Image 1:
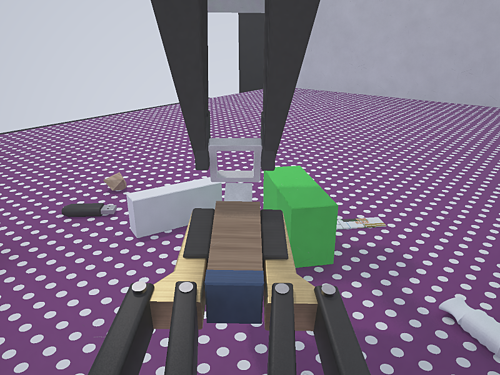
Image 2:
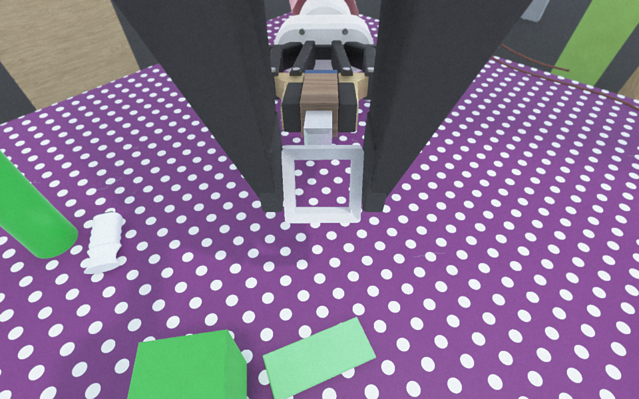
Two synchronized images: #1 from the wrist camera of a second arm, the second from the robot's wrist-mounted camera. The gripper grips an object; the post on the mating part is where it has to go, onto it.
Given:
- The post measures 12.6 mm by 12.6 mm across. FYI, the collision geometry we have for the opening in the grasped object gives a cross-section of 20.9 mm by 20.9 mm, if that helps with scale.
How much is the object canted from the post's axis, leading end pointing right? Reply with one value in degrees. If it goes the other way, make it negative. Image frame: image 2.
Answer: -1
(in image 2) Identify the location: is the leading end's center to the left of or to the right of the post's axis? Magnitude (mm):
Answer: Right, 3 mm
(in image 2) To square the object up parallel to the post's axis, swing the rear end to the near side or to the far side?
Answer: Far side
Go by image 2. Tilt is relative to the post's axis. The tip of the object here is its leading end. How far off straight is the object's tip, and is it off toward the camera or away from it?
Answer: 17°, away from the camera
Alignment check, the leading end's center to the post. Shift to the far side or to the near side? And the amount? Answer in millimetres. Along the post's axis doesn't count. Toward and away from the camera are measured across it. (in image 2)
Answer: 0 mm
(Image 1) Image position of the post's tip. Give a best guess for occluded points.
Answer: (238, 192)
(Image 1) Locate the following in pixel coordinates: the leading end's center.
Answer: (235, 164)
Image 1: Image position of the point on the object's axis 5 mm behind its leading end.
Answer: (235, 158)
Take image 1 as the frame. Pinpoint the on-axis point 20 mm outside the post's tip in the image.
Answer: (239, 172)
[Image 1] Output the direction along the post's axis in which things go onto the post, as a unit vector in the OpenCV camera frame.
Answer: [0.00, 0.51, -0.86]
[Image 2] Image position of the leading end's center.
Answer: (322, 182)
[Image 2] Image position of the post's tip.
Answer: (317, 142)
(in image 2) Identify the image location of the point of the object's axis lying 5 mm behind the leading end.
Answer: (322, 186)
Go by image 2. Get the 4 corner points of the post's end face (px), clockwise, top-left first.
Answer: (307, 133), (328, 133), (327, 151), (308, 151)
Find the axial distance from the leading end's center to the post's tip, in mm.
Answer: 29 mm
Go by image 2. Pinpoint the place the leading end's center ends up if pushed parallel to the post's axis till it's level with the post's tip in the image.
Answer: (323, 143)
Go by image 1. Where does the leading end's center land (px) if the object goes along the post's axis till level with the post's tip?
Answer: (233, 192)
